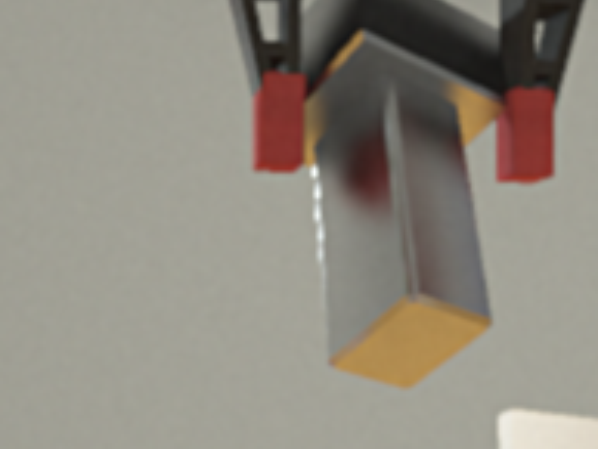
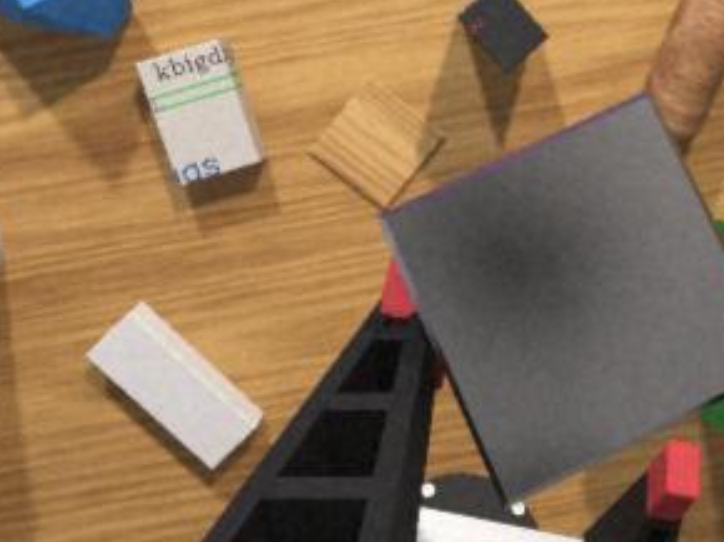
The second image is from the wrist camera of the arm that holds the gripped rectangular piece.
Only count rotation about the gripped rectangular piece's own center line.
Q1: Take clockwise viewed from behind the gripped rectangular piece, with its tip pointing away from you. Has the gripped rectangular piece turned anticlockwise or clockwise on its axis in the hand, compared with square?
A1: Anticlockwise

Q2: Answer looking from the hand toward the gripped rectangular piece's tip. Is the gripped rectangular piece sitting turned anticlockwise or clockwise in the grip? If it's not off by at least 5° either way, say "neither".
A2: Anticlockwise
